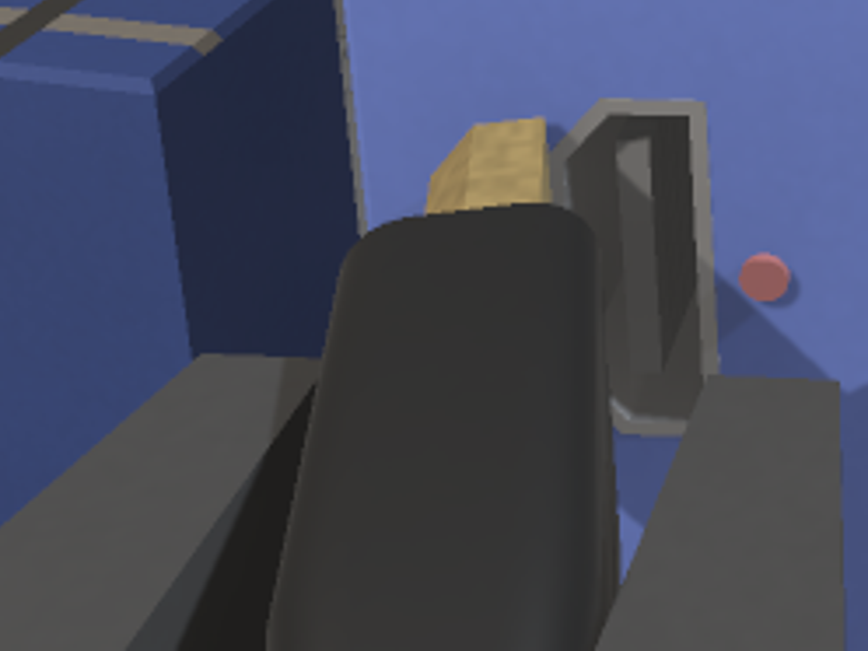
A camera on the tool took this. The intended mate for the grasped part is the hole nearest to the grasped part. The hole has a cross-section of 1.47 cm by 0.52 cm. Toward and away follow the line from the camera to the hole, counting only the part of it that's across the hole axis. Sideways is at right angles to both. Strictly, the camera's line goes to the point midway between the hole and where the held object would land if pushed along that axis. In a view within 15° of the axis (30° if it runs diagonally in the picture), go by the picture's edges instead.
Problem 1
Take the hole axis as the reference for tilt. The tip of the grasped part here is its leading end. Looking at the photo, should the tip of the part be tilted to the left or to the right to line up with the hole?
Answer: To the right.

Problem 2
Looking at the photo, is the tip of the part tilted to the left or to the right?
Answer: To the left.

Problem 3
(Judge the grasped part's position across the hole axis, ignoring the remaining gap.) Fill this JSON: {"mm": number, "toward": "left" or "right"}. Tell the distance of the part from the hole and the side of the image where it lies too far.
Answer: {"mm": 5.0, "toward": "left"}

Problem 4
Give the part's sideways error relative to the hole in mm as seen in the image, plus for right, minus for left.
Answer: -5.0 mm

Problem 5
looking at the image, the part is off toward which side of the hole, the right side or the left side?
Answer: the left side
